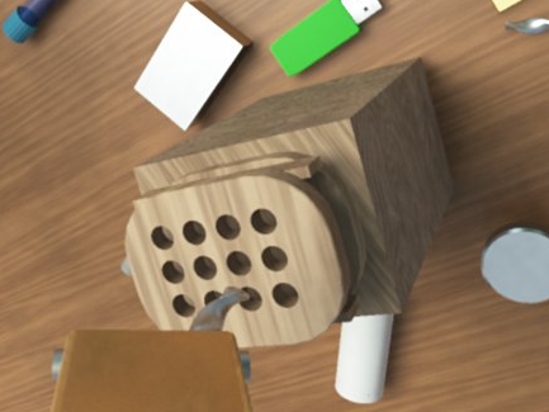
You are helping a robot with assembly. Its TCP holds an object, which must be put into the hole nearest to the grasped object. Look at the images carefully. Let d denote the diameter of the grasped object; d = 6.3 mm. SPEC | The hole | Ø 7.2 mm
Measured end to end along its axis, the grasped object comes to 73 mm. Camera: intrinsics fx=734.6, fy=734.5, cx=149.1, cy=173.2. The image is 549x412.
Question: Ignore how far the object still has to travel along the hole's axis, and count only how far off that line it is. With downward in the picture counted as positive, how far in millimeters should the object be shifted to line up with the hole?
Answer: +2 mm
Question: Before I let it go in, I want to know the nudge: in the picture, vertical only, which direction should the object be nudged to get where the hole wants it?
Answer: Down
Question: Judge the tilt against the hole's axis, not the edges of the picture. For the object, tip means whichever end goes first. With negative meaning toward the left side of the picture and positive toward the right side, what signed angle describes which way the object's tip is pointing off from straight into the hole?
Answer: +3°
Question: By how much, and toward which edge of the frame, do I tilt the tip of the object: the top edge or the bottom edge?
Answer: 3° toward the bottom edge
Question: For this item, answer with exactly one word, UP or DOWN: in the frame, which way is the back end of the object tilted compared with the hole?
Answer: DOWN
